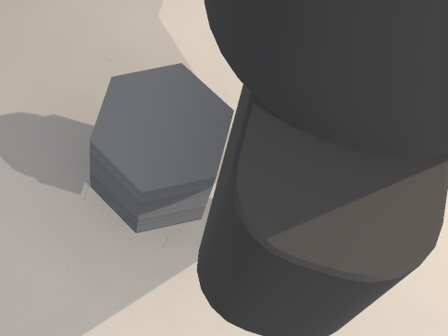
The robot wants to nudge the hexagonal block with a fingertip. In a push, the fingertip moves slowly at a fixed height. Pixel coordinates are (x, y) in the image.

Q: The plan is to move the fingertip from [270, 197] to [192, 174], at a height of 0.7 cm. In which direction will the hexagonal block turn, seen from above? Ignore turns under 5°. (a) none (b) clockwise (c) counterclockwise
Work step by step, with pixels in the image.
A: In the image, it goes mostly left.
The center of mass is at [158, 150]. Projected to the push's height, it's at [155, 165].
The push's line passes through the center of mass.
Pushing left, through the center of mass, slides it with almost no turn.
Answer: a
